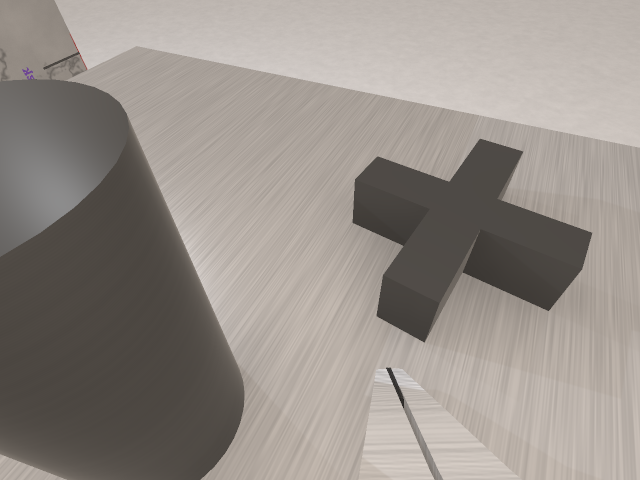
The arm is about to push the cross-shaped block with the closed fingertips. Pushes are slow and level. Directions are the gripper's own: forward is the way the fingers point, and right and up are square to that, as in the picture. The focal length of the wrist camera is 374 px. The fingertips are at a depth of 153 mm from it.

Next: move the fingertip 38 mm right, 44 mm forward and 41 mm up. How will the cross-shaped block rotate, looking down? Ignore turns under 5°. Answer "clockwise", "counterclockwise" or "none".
none
